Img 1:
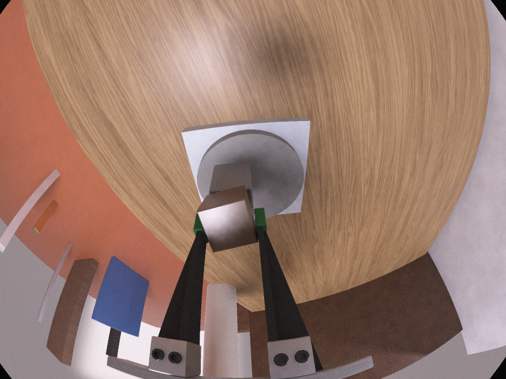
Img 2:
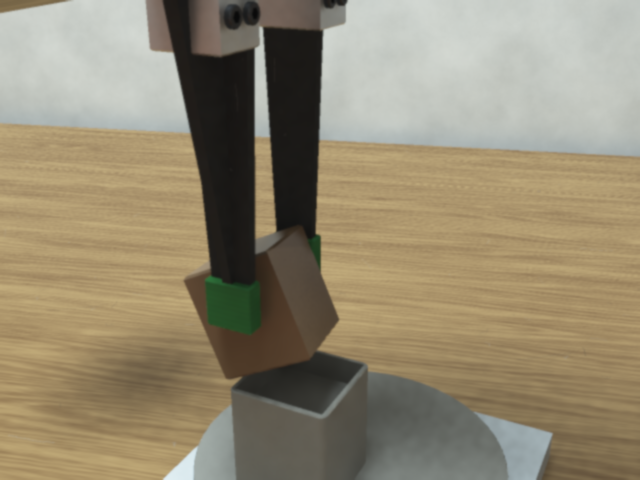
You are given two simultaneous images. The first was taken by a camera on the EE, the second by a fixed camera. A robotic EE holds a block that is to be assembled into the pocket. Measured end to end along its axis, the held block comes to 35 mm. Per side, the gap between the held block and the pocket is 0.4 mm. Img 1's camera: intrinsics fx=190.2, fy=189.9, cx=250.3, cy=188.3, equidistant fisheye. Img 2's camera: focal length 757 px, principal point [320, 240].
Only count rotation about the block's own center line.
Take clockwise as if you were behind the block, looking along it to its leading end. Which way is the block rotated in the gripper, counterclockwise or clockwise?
Counterclockwise

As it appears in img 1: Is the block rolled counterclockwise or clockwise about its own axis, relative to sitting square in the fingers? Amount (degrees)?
10 degrees counterclockwise

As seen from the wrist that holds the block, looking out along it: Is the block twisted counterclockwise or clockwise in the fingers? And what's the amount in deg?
10 degrees counterclockwise

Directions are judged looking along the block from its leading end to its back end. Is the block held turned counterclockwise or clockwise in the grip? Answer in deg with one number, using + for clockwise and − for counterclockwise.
+10
